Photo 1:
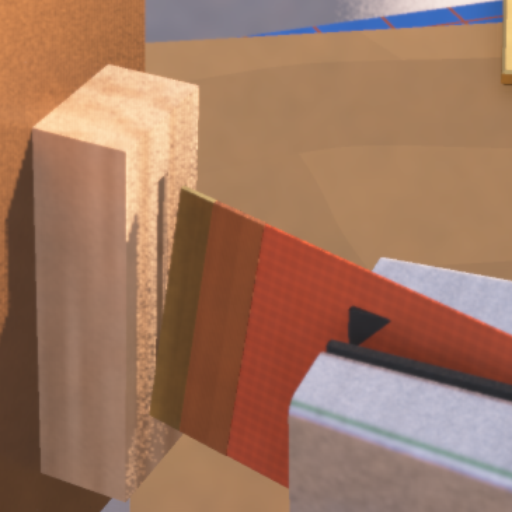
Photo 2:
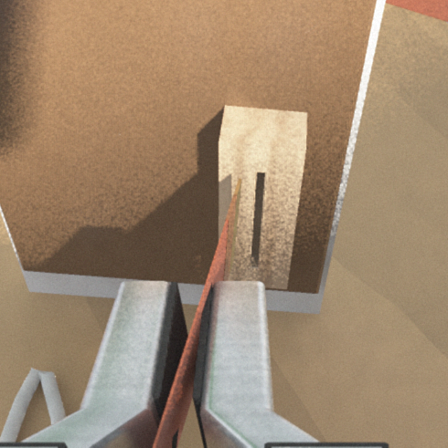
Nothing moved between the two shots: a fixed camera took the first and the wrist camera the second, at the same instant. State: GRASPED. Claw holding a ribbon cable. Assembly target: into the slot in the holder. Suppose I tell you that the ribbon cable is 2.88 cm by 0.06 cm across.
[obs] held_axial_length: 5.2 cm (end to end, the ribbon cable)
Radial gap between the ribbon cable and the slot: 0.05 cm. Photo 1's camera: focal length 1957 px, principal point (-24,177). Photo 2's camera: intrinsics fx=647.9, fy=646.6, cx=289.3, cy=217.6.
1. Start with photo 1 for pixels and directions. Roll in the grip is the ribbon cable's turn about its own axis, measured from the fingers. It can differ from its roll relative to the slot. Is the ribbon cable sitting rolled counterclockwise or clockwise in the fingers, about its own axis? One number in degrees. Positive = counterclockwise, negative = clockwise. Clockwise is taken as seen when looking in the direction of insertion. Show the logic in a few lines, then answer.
Across its tip, its midline runs from (151,409) to (181,191)
Square in the fingers, that would run from (160,401) to (171,198)
So it's rolled about 7° clockwise
=> -7

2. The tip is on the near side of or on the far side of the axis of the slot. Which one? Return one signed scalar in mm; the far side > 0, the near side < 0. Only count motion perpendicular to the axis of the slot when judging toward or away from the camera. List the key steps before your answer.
Photo 1: tip at (166,304), slot at (161,299)
Photo 2: tip at (236,223), slot at (257,224)
Let g be the gap along the axis, d the offset away from photo 1's camera, and s the offset downward in photo 1
s ≈ 0.4 mm
In photo 1 it looks 0.6 mm out along the axis: 0.93 g + 0.37 d = 0.6
In photo 2 it looks -4.3 mm across the axis (right is positive): 0.81 d - 0.58 s = -4.3
Solving: g = 2.6 mm, d = -5.0 mm
=> -5.0

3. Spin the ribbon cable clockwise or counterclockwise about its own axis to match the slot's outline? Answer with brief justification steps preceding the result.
Across its tip, its midline runs from (151,409) to (181,191)
Matched to the slot, that would run from (155,406) to (177,194)
So it's rolled about 3° clockwise
=> counterclockwise

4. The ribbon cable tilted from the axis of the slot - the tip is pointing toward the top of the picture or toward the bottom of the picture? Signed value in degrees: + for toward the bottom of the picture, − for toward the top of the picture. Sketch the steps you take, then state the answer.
Tip at (166,304)
10 mm back along its center line: (245,343)
If it were straight, that would be at (253,330)
The difference has a component of 15.3 px toward the bottom of the picture
At about 9.77 px/mm, that's 15.3 / 9.77 = 1.6 mm
Its rear end leans asin(1.6 / 10) = 9° that way, so its tip points toward the top of the picture
=> -9

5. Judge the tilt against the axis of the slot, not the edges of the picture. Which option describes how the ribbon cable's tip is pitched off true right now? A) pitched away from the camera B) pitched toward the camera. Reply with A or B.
A
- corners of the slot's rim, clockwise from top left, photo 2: (256,172), (265,173), (257,268), (250,267)
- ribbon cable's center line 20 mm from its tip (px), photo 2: (210,306)
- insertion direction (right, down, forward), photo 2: [0.04, -0.74, 0.68]
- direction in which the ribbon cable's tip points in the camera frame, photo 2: [0.19, -0.77, 0.61]
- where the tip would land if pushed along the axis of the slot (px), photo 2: (237,214)
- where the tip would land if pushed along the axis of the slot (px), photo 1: (143,297)

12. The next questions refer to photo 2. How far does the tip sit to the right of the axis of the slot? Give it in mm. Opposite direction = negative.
-4.4

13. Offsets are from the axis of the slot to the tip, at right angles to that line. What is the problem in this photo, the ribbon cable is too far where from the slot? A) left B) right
A
